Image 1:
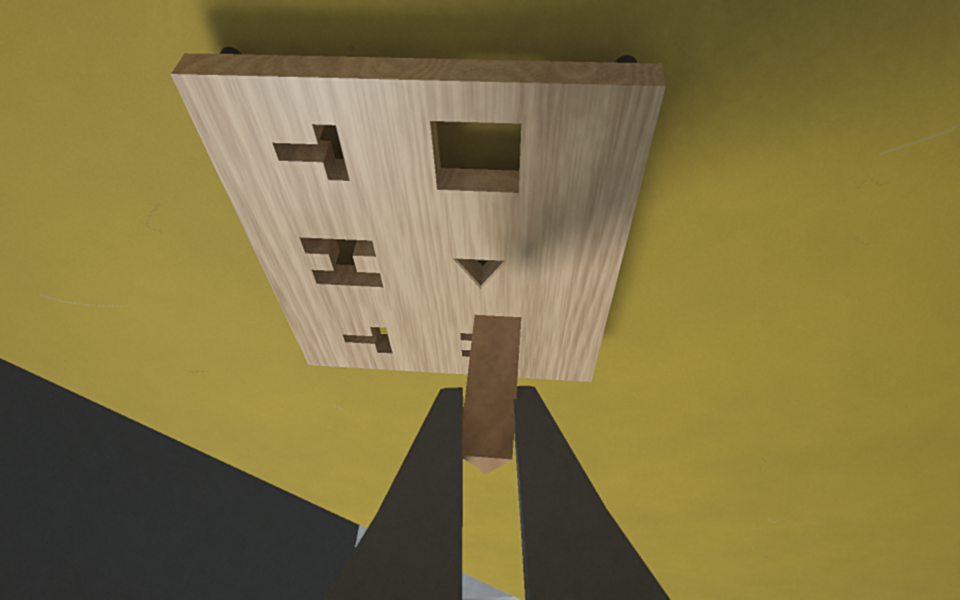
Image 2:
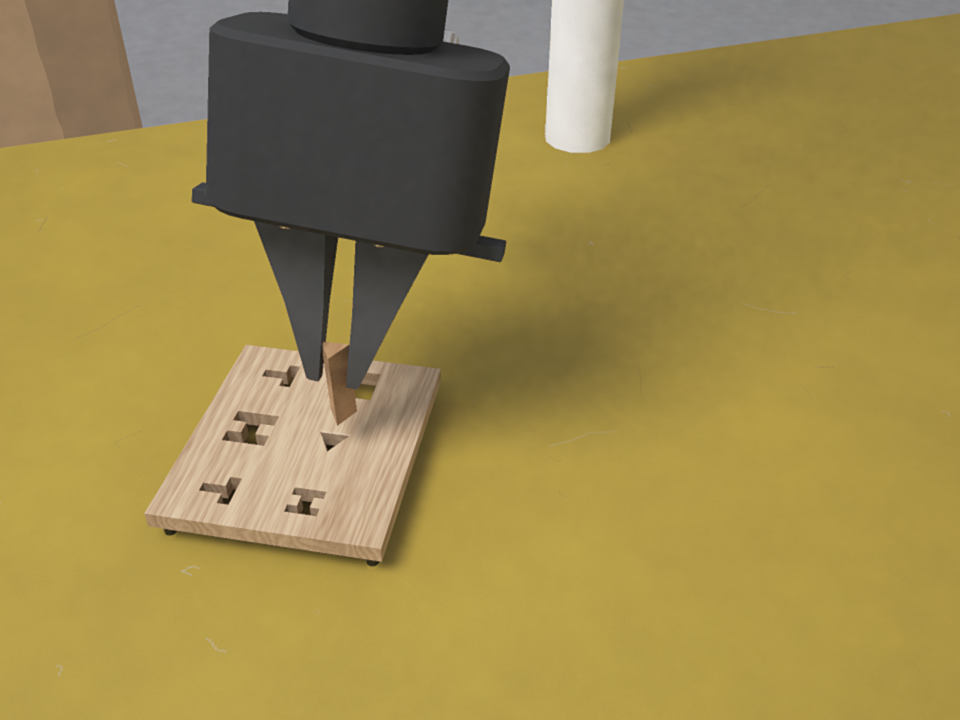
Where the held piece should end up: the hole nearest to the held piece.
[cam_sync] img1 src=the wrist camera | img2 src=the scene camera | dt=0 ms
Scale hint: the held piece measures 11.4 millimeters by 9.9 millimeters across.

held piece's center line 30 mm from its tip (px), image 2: (334, 360)
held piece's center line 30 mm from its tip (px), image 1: (487, 436)
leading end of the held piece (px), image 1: (498, 323)
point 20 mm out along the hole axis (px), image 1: (473, 332)
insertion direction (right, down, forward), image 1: [0.08, -0.80, 0.59]
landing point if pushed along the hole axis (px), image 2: (344, 442)
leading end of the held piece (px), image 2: (341, 415)
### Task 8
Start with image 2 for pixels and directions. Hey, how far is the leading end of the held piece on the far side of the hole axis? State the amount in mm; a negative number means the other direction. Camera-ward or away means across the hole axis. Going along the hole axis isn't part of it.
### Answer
-3.3
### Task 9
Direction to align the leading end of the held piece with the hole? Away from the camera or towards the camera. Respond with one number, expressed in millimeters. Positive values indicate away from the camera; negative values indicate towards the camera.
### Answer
3.3
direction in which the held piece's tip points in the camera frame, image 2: [0.00, 0.77, 0.64]
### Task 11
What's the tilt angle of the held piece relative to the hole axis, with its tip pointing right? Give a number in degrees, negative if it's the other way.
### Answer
1
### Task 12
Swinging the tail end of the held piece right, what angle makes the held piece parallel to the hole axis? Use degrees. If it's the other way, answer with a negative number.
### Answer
1
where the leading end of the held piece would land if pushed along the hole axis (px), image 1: (501, 274)
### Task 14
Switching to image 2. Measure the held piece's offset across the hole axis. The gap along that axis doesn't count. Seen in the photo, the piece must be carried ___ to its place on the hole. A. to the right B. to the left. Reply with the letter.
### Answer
B
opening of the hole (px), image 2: (332, 439)
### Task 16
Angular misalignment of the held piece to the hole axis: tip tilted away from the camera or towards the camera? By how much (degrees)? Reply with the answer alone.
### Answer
away, 1 deg
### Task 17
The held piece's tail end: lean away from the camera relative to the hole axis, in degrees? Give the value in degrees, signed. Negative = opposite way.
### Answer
-1
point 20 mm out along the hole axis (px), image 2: (328, 404)
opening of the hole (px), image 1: (480, 269)
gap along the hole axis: 15.9 mm
